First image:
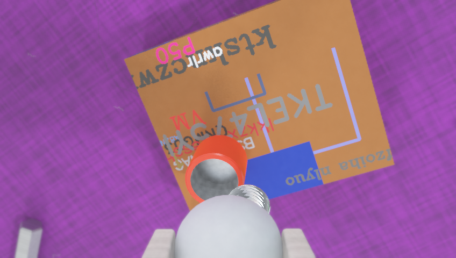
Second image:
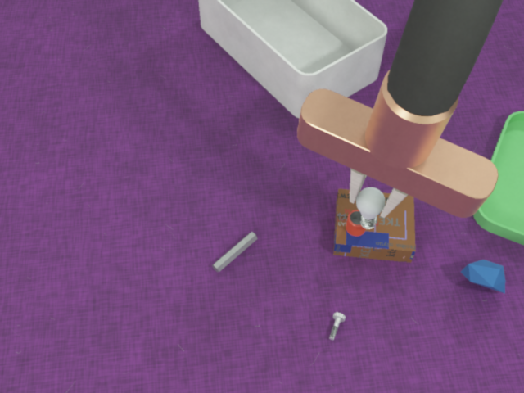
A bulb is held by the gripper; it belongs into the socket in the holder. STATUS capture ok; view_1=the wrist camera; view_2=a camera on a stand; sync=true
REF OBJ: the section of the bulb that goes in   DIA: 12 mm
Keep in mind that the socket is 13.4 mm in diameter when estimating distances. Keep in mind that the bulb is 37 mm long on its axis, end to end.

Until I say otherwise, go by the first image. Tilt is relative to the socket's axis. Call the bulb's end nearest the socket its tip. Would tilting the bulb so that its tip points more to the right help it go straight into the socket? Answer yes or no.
no
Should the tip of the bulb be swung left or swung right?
It should be swung left.
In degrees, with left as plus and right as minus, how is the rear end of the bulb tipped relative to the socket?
+7.6°
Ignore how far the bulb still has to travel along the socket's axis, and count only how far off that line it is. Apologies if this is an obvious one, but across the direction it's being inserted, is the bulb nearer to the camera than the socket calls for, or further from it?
further
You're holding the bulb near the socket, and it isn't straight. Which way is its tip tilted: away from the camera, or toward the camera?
away
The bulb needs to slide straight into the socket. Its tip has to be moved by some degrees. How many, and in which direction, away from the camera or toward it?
6.4 degrees, toward the camera.
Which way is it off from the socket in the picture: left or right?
Right
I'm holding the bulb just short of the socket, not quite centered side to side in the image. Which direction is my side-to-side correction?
Leftward.
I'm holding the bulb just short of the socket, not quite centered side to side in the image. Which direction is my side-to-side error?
Rightward.
